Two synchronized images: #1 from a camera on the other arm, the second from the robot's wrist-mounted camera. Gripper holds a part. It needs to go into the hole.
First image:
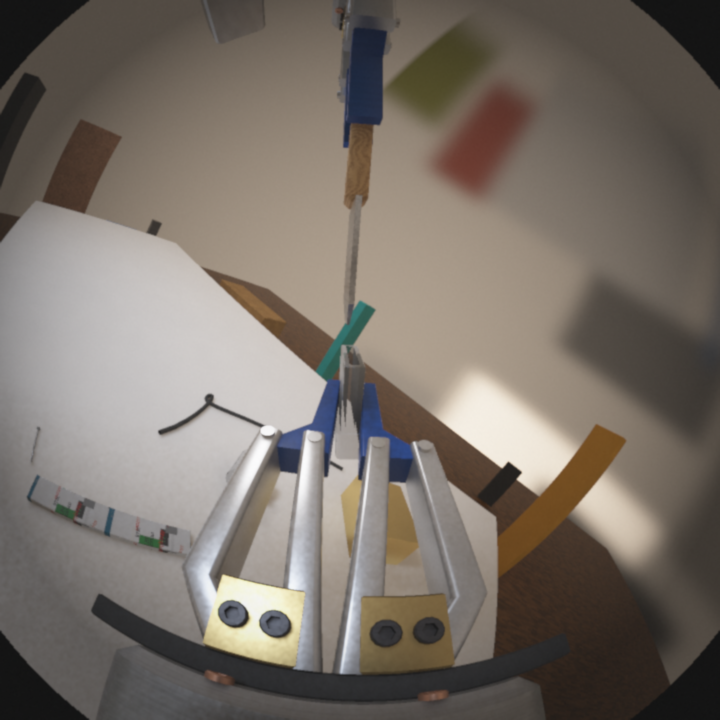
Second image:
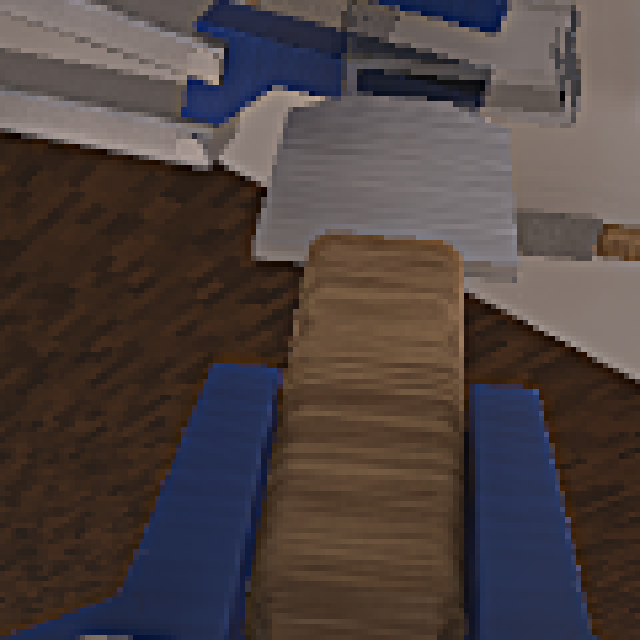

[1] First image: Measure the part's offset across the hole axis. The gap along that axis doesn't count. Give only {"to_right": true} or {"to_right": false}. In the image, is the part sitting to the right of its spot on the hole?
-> {"to_right": false}
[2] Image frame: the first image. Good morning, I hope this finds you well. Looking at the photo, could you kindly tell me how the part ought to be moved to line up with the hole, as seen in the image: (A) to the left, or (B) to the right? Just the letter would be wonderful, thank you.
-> B
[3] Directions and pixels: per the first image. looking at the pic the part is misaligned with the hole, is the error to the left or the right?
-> to the left
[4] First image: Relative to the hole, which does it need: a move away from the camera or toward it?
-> away
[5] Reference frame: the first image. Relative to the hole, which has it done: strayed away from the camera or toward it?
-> toward
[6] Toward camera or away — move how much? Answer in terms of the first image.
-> 9 mm away from the camera.
